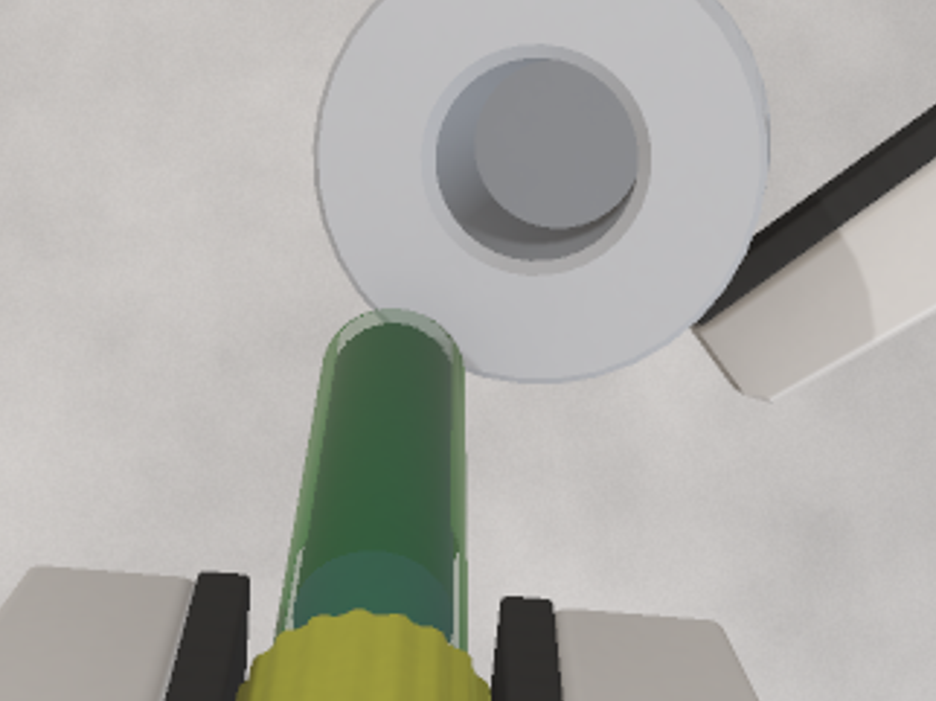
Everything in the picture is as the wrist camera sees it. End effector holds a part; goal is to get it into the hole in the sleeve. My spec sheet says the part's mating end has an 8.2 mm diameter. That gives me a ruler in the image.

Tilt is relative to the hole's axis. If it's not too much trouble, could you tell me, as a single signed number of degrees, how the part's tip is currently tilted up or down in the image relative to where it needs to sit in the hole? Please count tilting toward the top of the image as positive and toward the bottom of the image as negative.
+14°
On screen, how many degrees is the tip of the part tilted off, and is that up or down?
14°, up
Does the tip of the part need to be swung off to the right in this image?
Yes.
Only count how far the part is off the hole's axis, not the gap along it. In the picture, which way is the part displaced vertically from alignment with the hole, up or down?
Down
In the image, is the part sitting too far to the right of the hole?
No
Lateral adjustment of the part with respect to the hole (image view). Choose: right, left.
Right
